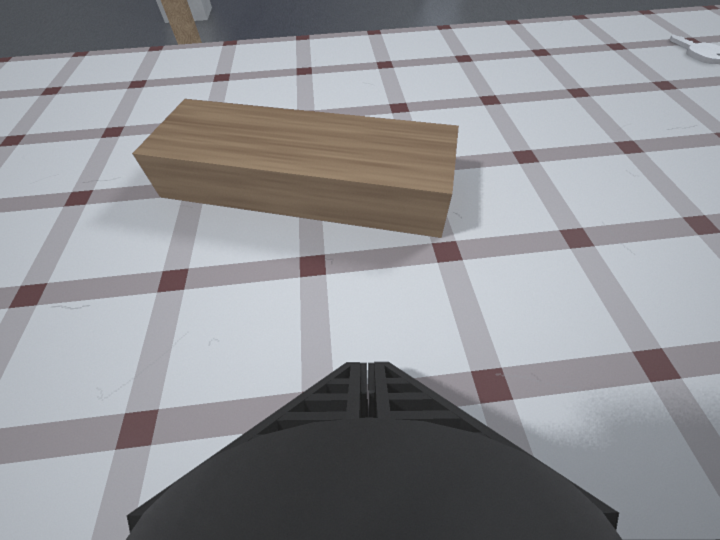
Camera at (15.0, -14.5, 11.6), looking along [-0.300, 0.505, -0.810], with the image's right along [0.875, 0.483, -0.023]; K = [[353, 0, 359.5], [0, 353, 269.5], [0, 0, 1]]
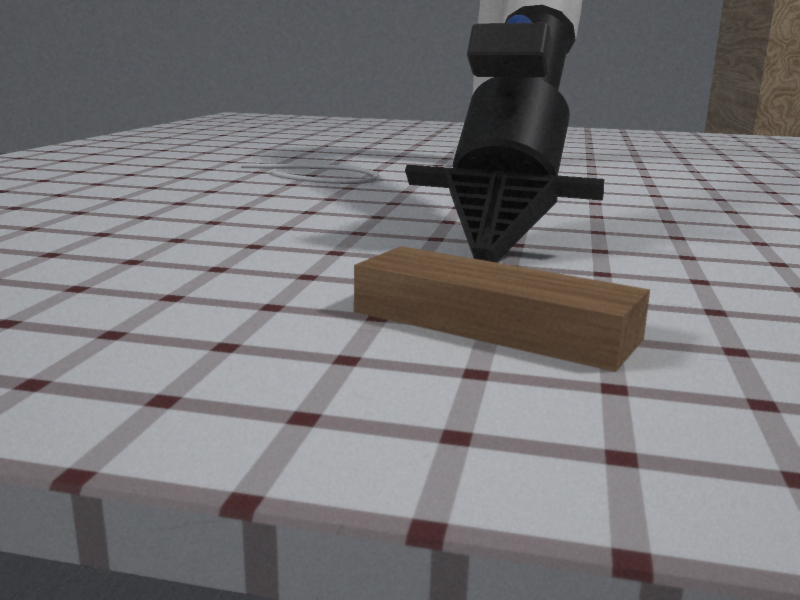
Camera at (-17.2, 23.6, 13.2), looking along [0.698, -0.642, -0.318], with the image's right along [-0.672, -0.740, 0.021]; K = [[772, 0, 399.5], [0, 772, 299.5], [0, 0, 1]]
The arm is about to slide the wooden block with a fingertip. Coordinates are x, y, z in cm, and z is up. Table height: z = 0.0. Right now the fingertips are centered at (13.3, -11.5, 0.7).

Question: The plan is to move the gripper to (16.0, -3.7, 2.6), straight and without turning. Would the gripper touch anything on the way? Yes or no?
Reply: No

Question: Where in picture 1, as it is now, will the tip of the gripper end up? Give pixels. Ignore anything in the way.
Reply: (538, 209)

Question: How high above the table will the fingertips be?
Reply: 2.6 cm

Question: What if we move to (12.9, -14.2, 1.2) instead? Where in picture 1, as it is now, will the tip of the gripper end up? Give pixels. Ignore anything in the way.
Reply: (305, 462)

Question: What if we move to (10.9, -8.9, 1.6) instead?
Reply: (341, 277)

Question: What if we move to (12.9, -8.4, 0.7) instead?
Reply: (396, 304)
